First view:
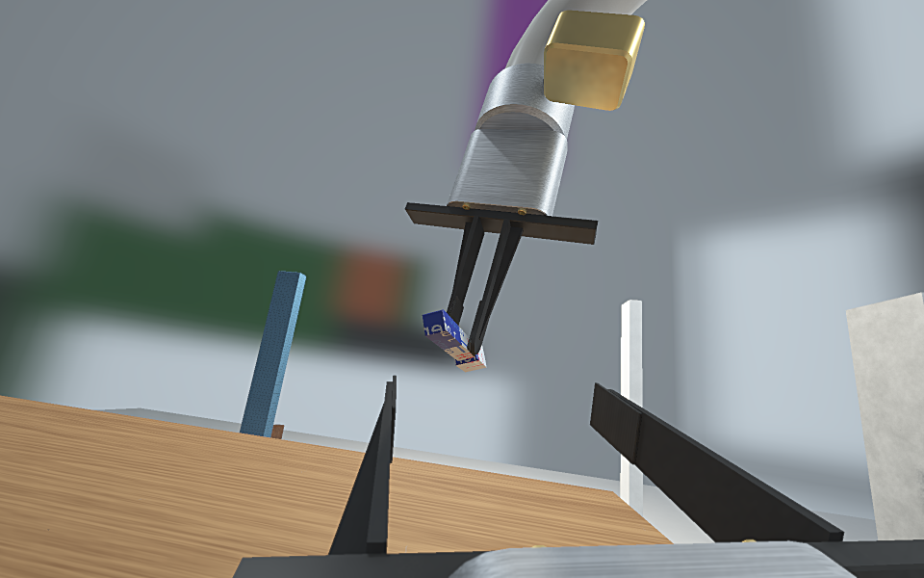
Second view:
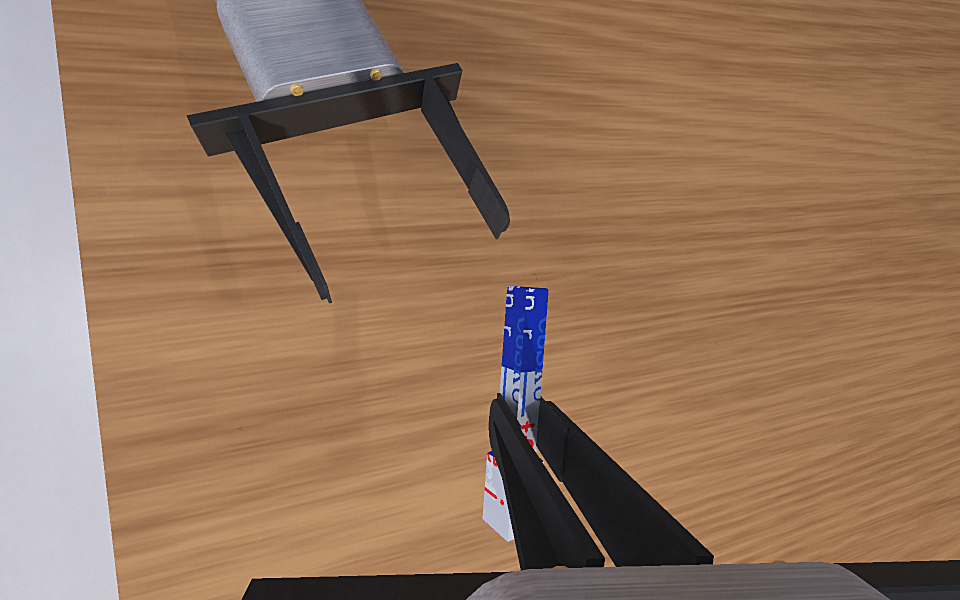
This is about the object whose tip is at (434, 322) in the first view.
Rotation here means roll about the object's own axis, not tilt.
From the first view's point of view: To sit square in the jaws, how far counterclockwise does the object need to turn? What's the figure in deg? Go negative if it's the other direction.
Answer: -26
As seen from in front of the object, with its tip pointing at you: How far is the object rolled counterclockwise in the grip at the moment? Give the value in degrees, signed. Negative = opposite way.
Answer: 26
